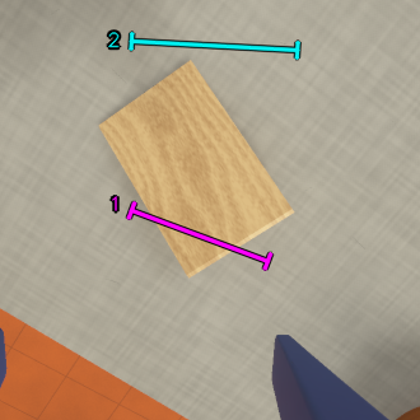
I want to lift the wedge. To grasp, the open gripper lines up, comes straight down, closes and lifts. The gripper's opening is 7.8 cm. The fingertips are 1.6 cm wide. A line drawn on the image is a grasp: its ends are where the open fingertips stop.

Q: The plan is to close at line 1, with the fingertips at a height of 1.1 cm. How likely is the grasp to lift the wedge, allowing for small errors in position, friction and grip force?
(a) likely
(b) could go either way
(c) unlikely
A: c
